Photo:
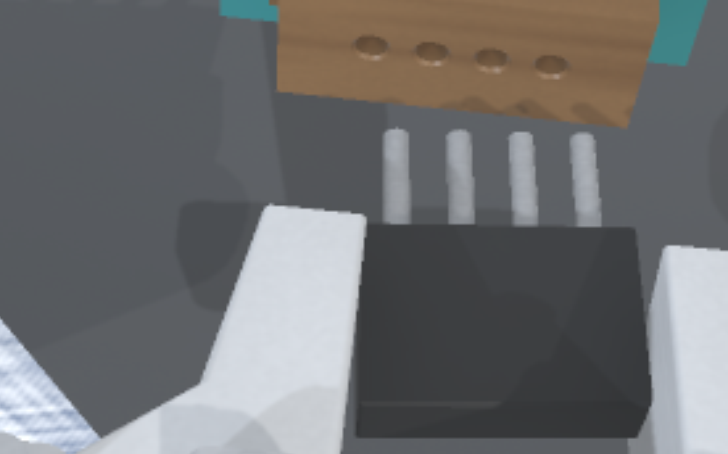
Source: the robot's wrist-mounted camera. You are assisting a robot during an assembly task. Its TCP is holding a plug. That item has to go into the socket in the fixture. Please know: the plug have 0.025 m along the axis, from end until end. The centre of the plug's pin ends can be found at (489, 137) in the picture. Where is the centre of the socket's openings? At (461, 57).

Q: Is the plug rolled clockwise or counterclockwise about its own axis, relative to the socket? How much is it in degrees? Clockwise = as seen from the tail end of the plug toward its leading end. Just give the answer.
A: 0°

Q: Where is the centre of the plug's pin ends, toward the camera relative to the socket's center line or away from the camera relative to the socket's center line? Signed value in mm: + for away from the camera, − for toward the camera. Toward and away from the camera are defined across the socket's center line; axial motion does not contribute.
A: 0.1

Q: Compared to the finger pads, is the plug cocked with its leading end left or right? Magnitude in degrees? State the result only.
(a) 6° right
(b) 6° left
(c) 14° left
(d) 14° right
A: b

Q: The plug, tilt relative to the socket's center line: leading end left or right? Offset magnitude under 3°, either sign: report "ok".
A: Left

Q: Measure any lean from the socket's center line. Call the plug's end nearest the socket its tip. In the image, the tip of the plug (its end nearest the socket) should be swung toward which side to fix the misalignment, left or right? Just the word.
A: right

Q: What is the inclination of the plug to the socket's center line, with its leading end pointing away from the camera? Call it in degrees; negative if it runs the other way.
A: -1

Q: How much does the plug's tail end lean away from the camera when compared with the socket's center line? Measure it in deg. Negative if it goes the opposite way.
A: 1

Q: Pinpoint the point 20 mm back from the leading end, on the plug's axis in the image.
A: (500, 364)

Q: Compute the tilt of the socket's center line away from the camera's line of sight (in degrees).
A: 54°

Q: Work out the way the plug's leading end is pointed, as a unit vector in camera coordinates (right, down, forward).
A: [-0.06, -0.78, 0.62]

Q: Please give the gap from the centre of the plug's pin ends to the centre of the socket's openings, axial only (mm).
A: 7.7 mm

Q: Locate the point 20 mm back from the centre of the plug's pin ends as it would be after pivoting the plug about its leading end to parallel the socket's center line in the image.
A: (475, 362)

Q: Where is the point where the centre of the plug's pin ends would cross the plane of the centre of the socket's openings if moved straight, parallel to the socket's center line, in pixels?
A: (494, 60)
